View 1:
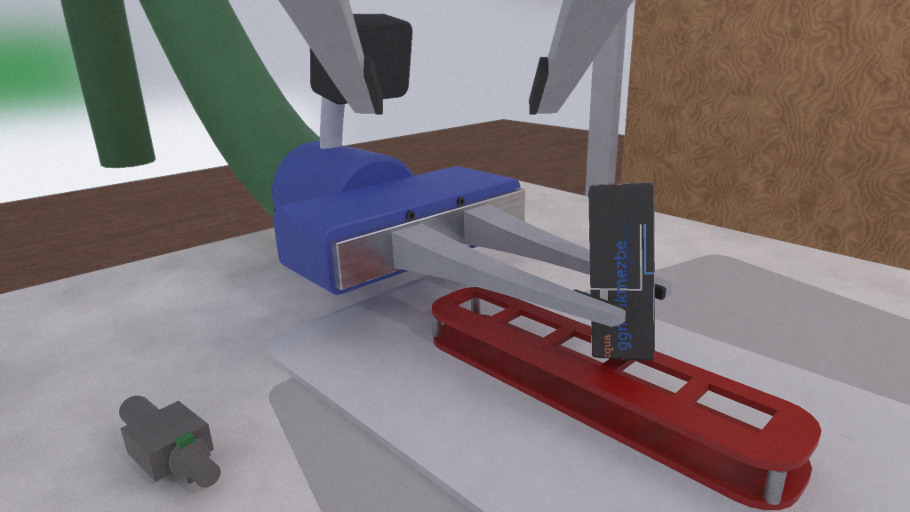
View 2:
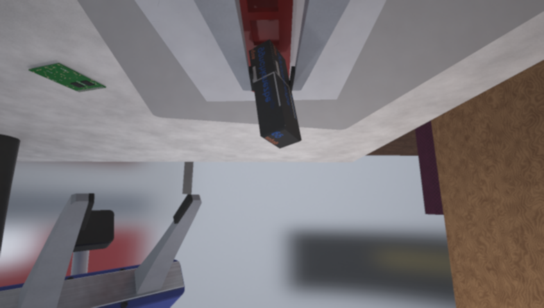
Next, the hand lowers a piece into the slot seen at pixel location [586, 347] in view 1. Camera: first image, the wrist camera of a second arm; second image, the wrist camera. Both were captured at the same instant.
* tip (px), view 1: (623, 353)
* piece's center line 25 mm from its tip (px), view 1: (623, 291)
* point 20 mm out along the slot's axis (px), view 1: (589, 304)
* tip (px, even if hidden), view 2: (267, 54)
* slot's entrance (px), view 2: (265, 33)
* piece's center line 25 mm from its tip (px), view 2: (272, 83)
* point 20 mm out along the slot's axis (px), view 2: (265, 61)
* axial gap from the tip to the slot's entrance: 4 mm
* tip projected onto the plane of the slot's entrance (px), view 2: (267, 49)
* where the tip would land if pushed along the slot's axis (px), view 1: (623, 361)
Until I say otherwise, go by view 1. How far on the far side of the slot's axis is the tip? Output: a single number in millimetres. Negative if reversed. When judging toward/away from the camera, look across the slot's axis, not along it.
-8
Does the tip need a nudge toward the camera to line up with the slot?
no
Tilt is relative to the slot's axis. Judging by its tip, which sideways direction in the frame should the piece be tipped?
Left
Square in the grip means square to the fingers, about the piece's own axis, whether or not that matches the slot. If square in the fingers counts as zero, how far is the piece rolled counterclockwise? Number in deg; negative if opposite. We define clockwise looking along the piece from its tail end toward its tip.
29.4
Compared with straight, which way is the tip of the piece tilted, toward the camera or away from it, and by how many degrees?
Toward the camera, 12.8°
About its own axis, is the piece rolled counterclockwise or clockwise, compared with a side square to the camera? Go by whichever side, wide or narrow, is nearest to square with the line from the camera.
clockwise
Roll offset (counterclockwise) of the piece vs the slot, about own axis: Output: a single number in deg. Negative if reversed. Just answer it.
26.2
